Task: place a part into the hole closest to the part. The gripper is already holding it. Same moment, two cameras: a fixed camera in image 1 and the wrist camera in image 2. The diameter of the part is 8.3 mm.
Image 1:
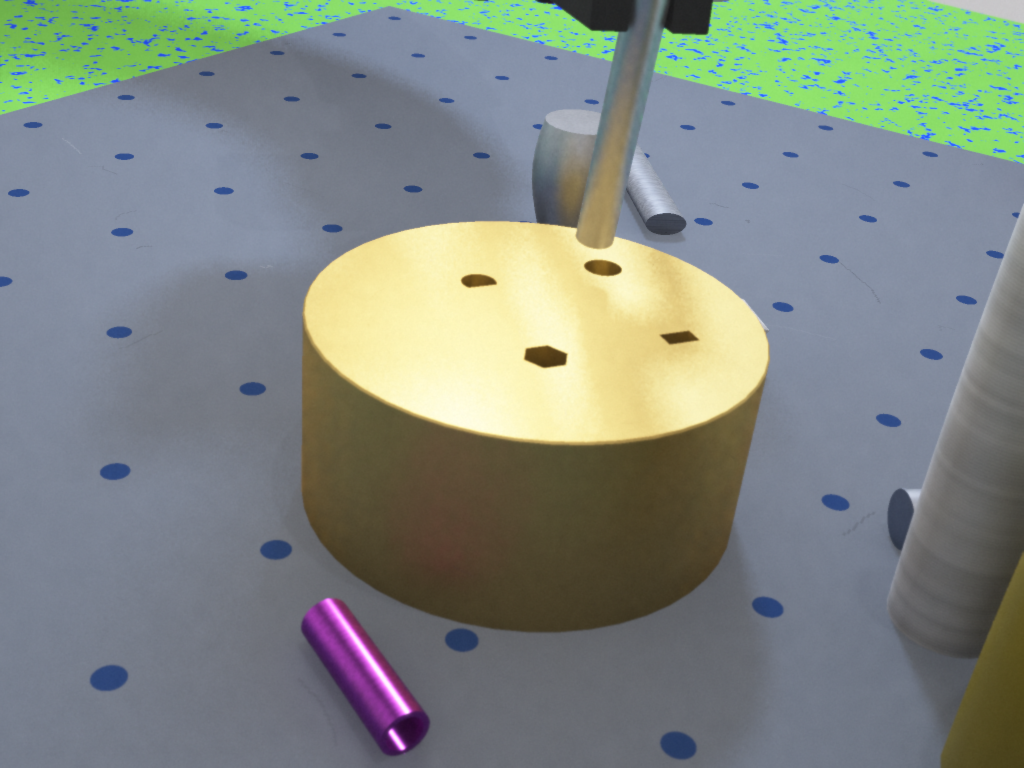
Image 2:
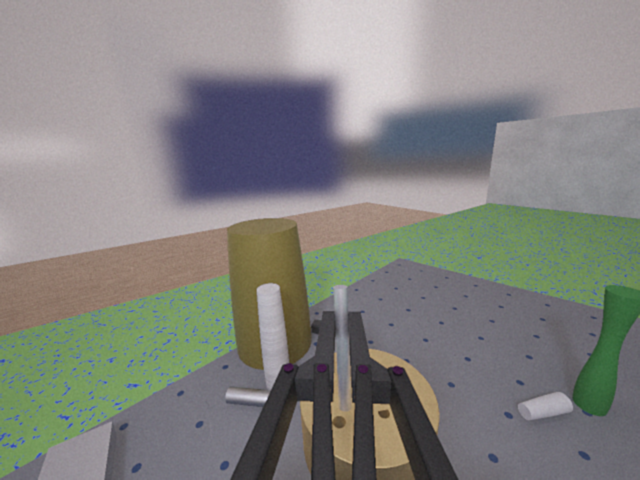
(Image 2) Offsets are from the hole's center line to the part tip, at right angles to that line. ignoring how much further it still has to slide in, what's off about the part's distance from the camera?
it's too far

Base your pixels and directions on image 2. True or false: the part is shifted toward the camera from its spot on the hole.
False

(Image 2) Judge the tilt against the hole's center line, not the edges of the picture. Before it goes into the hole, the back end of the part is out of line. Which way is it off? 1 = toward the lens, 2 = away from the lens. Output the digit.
2

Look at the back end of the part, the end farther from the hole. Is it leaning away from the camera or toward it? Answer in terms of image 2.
Away

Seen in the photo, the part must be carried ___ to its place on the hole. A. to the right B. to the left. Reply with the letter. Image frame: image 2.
B
